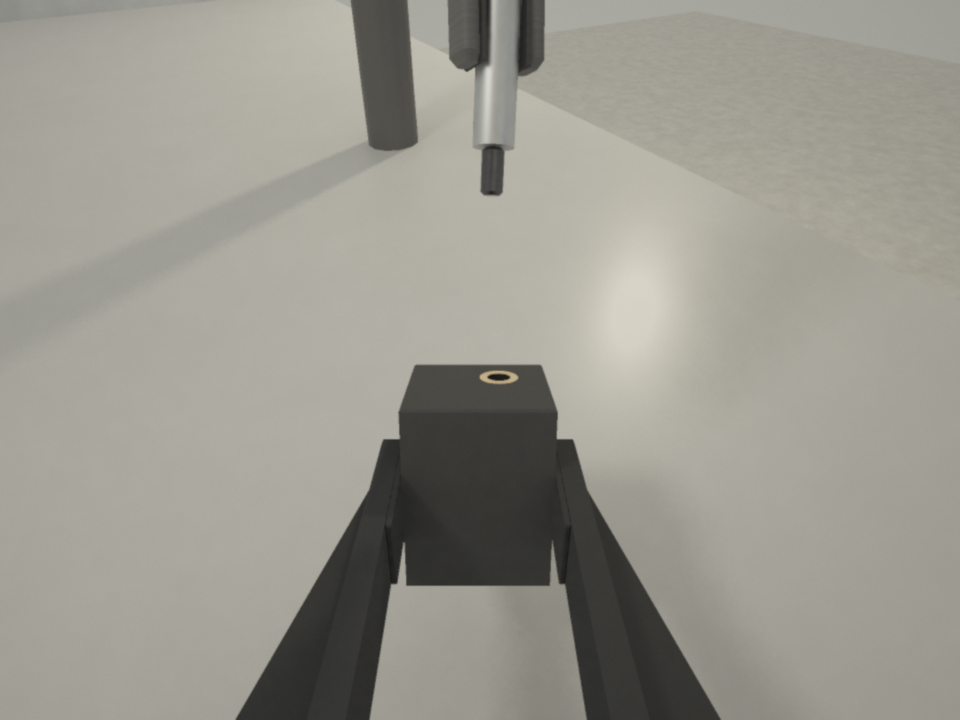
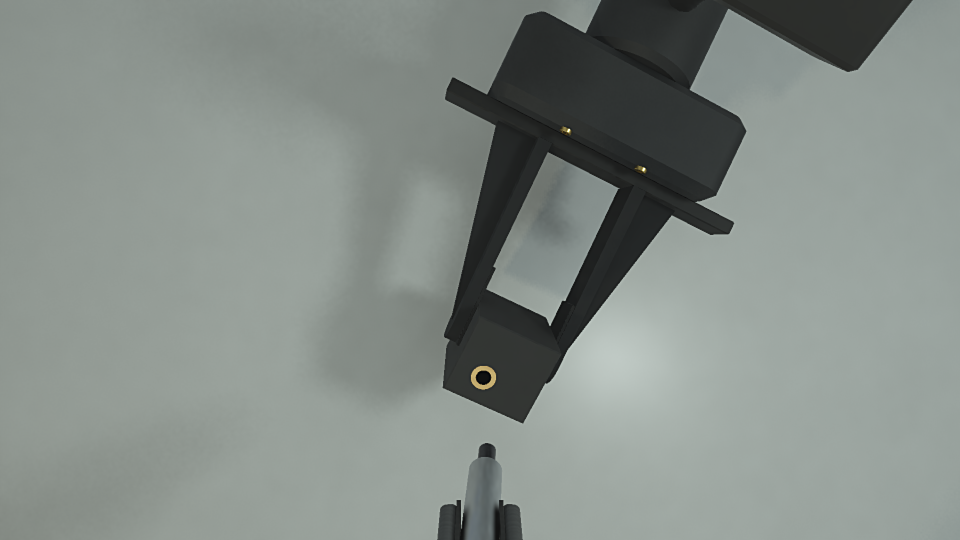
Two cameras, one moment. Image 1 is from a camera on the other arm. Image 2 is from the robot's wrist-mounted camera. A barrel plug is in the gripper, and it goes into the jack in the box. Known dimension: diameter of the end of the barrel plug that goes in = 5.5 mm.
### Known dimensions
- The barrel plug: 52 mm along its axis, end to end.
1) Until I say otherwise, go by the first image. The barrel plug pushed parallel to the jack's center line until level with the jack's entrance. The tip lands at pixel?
(490, 371)

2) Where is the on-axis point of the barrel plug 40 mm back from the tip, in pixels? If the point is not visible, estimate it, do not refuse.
(498, 13)

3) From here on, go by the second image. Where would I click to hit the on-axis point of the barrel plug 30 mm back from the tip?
(481, 516)

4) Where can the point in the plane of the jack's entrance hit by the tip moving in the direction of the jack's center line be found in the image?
(483, 389)

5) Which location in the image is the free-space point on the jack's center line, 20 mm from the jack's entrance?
(485, 400)

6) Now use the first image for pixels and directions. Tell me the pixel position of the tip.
(491, 195)

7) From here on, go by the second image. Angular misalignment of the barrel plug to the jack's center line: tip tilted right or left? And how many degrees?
Right, 5°

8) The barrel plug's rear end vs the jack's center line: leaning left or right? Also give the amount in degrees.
Left, 5°

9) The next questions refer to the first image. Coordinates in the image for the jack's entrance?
(498, 377)

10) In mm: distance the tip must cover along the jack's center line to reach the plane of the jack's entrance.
44.6 mm

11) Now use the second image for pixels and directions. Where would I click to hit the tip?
(487, 449)

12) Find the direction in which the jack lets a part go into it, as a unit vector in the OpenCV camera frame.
[-0.02, -0.23, 0.97]

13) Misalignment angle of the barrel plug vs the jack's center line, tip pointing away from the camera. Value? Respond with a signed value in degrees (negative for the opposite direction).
-5

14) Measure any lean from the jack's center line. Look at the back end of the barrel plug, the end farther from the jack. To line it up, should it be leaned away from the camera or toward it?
Toward it

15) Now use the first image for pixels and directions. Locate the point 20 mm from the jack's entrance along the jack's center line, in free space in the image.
(499, 300)

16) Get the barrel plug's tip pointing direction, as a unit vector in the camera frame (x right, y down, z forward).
[-0.04, 0.98, 0.19]

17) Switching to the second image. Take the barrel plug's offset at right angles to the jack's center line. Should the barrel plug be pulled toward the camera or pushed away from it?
pulled

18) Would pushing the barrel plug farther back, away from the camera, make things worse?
Yes

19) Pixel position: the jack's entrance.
(483, 377)
